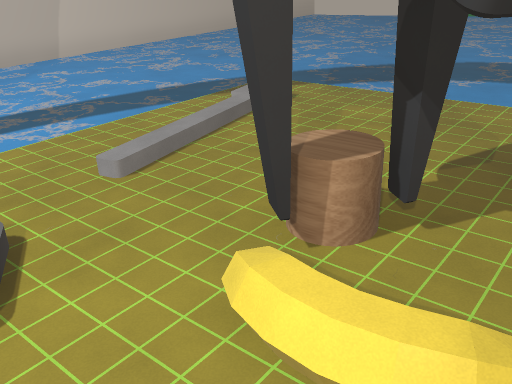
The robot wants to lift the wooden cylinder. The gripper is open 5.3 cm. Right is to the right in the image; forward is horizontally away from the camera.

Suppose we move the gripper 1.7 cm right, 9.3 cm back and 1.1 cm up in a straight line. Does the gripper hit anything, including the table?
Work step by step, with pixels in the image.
Path of the gripper's tip: [341, 204] to [469, 324]
Height above the table: 1.6 cm to 2.7 cm
After 4.8 cm, a finger hits the banana at [312, 272].
Answer: Yes
